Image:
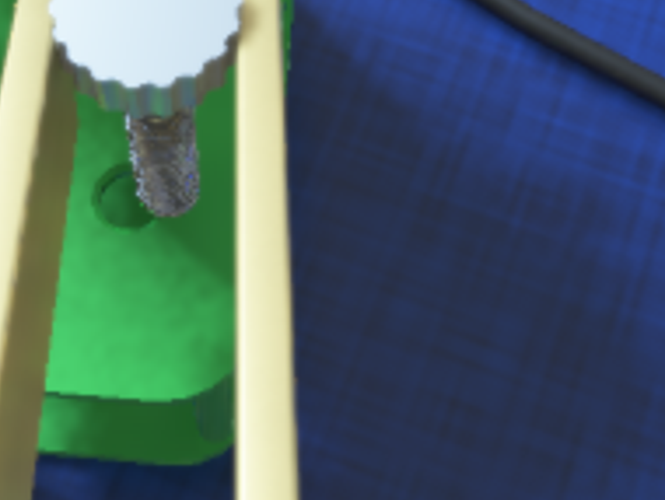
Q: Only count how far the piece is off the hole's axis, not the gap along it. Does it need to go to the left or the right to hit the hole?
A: left
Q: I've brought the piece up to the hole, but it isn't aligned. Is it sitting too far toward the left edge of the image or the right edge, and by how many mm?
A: The right edge, 5.0 mm
